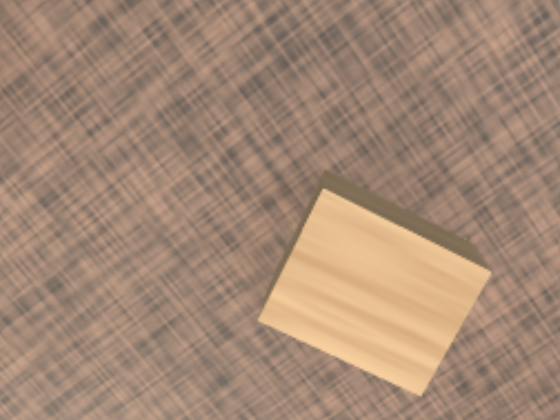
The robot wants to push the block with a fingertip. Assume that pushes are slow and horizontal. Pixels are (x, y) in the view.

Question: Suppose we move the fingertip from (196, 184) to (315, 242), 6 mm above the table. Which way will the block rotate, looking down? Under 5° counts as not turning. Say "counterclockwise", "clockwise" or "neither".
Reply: neither
